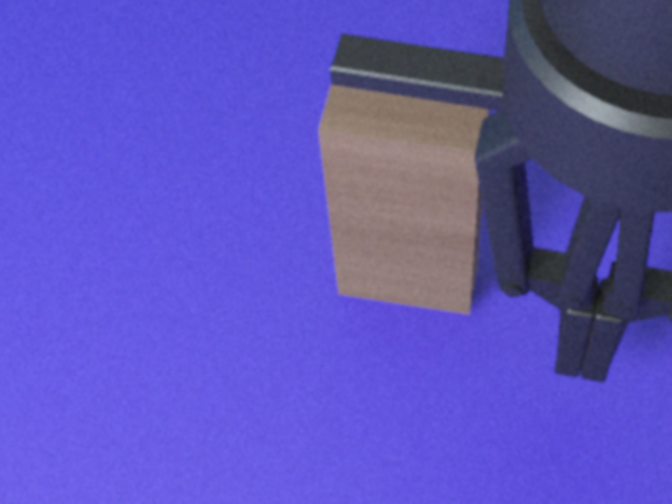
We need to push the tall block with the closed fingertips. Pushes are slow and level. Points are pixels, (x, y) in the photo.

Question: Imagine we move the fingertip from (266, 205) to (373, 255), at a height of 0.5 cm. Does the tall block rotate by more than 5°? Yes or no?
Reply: No
